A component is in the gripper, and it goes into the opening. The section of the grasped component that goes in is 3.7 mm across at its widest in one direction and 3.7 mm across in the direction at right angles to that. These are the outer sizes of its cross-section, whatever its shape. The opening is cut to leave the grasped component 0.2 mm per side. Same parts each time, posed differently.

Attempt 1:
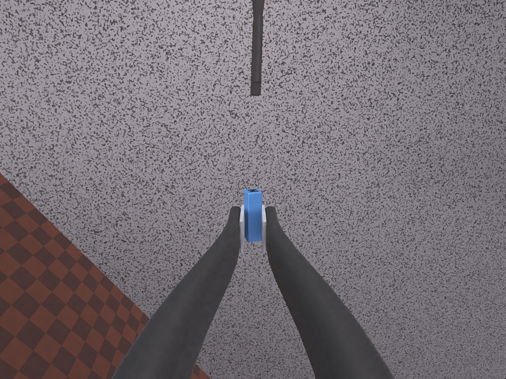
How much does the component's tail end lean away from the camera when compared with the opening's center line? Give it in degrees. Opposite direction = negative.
+5
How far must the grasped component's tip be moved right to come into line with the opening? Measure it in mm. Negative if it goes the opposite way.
-1
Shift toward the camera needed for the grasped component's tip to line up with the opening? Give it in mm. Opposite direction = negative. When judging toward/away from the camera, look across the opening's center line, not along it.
-3
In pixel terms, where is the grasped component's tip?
[255, 95]
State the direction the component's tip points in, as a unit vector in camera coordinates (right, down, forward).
[-0.03, 0.98, 0.19]
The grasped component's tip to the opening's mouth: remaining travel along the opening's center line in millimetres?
41 mm

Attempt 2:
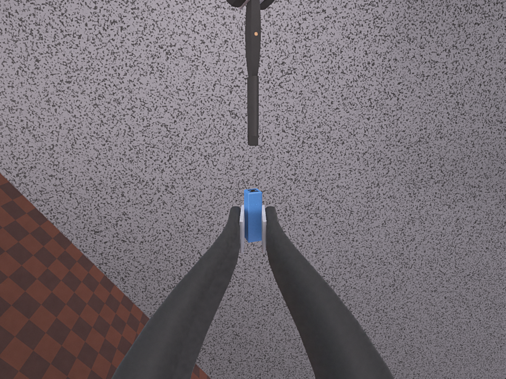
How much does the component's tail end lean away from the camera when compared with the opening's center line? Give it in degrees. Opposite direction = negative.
0
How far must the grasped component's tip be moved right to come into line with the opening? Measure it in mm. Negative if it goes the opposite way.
0
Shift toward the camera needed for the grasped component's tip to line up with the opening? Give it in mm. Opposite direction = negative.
0
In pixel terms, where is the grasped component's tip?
[252, 145]
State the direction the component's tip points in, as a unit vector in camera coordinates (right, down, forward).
[0.00, 0.96, 0.28]
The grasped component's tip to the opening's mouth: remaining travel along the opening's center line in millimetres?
21 mm

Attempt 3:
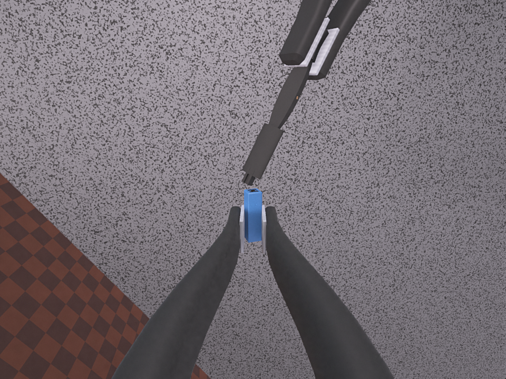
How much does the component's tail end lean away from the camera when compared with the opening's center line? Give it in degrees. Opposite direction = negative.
+9
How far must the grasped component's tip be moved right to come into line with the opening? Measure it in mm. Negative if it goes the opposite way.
+3
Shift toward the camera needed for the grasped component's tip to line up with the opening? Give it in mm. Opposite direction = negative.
-1
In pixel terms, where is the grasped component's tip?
[246, 183]
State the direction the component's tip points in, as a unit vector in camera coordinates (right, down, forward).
[-0.44, 0.89, 0.11]
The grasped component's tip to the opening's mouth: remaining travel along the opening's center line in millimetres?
3 mm

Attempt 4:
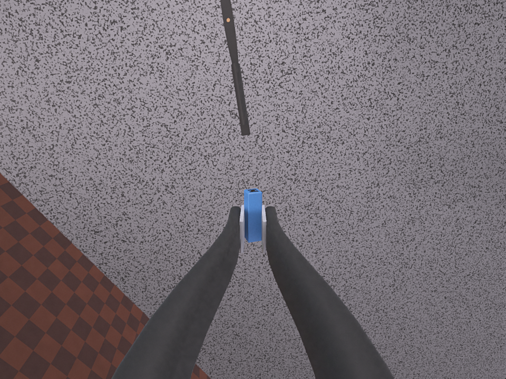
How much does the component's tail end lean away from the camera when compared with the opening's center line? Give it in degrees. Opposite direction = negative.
0
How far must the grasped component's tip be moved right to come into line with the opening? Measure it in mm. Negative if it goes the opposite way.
+3
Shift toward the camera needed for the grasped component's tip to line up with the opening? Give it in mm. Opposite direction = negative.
-1
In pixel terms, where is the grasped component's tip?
[246, 134]
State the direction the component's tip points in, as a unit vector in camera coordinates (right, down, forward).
[0.15, 0.95, 0.28]
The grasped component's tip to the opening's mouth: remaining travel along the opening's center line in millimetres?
25 mm

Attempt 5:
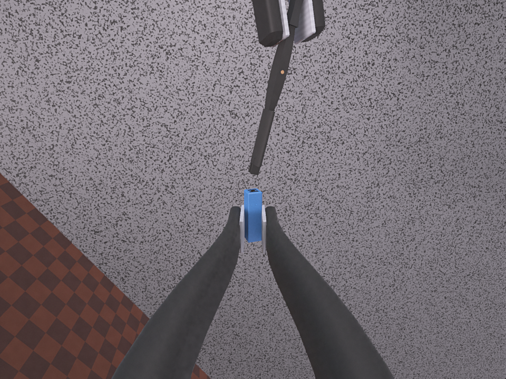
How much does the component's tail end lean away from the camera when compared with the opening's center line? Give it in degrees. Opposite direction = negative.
-2
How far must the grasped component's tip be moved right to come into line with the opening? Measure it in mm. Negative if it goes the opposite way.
0
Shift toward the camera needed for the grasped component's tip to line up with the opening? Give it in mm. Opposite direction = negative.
-1
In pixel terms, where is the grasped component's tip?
[253, 173]
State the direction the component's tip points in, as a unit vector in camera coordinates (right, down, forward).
[-0.23, 0.92, 0.30]
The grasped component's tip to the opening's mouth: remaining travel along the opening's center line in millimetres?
8 mm

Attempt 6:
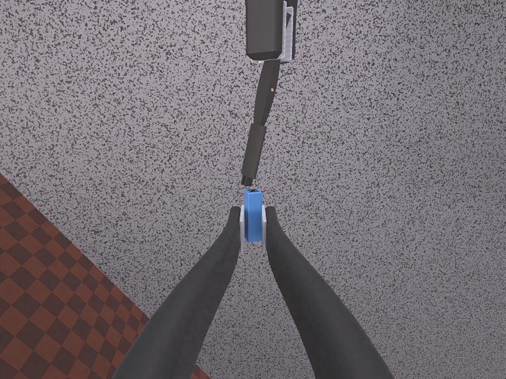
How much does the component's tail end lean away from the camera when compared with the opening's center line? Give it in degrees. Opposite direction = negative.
+3
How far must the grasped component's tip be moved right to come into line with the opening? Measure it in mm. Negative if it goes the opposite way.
+3
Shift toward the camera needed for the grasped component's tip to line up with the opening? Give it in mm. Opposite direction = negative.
+2
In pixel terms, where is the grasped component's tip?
[246, 185]
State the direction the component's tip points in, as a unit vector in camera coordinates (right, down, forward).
[-0.21, 0.95, 0.23]
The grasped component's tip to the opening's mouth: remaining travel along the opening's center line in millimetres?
2 mm

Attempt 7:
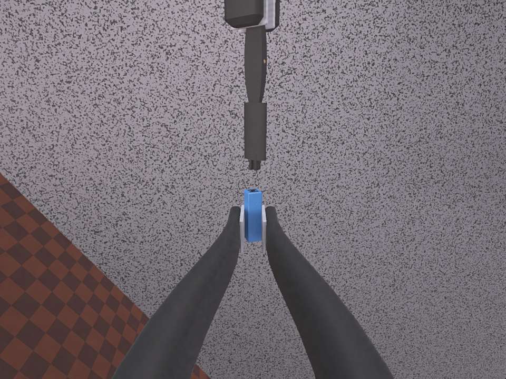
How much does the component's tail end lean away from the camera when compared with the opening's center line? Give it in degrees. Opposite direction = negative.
-2
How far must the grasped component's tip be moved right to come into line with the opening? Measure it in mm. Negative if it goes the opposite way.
-1
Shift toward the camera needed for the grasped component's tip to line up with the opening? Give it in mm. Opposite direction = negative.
-3
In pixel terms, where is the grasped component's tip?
[254, 169]
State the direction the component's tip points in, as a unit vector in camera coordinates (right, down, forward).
[0.00, 0.95, 0.31]
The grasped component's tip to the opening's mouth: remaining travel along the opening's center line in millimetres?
11 mm

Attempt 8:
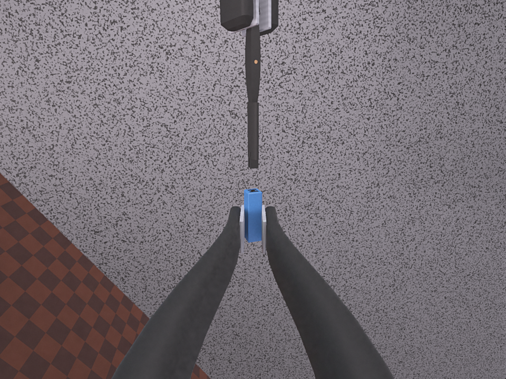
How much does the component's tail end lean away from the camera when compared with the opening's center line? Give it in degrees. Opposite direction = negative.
-2
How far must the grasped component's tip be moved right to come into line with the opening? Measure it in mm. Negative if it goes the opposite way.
0
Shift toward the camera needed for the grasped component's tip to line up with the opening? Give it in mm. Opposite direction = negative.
0
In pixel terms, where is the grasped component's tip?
[253, 167]
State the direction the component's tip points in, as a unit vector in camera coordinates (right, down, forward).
[0.00, 0.95, 0.31]
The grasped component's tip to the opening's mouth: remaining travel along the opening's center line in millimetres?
11 mm
